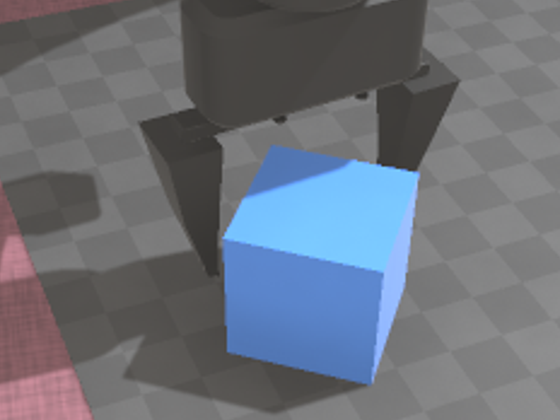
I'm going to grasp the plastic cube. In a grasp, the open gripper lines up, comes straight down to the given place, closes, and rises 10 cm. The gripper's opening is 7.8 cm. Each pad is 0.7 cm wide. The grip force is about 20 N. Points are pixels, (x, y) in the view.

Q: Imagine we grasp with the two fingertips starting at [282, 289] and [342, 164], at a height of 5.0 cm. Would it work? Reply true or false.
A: true
